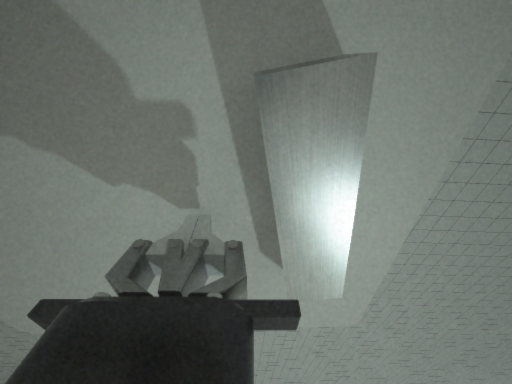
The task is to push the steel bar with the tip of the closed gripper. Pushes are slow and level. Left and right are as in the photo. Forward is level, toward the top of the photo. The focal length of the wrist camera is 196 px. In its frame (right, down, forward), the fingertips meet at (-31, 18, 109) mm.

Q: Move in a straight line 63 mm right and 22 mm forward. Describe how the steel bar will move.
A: It slides, and turns clockwise by about 20° (seen from above).

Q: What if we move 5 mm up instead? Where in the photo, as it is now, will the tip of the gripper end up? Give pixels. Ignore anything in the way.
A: (199, 231)

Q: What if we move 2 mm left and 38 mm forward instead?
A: (183, 163)

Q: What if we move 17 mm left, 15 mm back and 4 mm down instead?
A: (179, 238)
